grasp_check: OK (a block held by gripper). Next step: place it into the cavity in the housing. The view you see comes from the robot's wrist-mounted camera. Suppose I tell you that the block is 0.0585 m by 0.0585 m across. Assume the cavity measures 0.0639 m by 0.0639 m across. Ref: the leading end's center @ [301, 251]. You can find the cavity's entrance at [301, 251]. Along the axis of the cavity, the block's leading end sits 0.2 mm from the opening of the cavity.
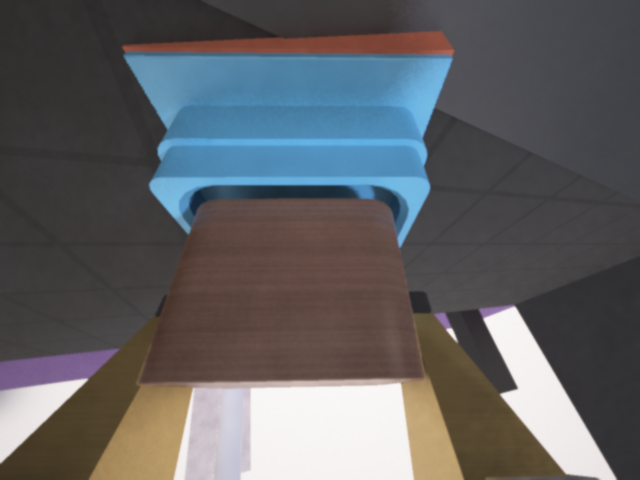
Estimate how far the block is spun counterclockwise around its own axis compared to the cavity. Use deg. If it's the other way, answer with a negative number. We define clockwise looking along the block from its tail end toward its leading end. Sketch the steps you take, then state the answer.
Across its leading end, its midline runs from [223, 252] to [379, 251]
Matched to the cavity, that would run from [223, 252] to [379, 251]
So it's rolled about 0°
Answer: 0
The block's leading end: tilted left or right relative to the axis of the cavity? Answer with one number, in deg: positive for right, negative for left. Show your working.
Leading end at [301, 251]
30 mm back along its center line: [297, 335]
If it were straight, that would be at [297, 335]
The difference has a component of 0.0 px right
At about 3.25 px/mm, that's 0.0 / 3.25 = 0.0 mm
Its tail end leans asin(0.0 / 30) = 0° that way
Answer: 0
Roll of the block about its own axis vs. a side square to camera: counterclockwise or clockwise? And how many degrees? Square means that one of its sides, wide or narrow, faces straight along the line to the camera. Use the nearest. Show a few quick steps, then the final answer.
Across its leading end, its midline runs from [223, 252] to [379, 251]
Square to the camera, that would run from [220, 248] to [377, 255]
So it's rolled about 6° counterclockwise
Answer: counterclockwise, 6 degrees
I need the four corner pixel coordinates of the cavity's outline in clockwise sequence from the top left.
[168, 190], [412, 190], [372, 283], [241, 284]
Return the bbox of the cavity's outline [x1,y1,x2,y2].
[168, 190, 412, 284]
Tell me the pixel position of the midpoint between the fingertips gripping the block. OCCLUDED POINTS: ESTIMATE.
[298, 305]
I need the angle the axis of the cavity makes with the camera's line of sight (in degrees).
60 degrees
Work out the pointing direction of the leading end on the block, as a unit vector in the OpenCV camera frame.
[-0.02, -0.85, 0.53]
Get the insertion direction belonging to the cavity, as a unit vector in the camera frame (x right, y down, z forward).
[-0.02, -0.85, 0.53]
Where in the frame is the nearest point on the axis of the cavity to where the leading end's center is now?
[301, 251]
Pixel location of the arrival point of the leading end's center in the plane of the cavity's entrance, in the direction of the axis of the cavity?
[301, 251]
